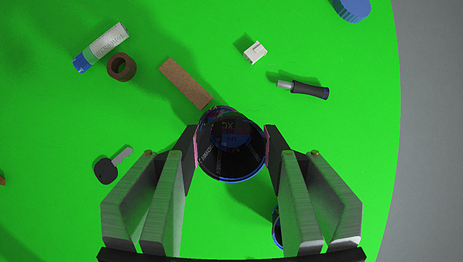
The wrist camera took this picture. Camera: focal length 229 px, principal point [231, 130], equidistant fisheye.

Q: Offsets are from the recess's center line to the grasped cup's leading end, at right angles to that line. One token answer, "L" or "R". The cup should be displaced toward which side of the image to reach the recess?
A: L

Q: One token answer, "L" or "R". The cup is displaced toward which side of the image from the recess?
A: R

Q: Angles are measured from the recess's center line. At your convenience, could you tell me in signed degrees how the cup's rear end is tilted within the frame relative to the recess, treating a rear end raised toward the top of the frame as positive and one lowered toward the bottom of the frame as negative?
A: -21°

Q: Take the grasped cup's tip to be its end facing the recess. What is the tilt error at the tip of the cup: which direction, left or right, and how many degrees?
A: Right, 2°

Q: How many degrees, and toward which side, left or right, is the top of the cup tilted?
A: 2 degrees, left
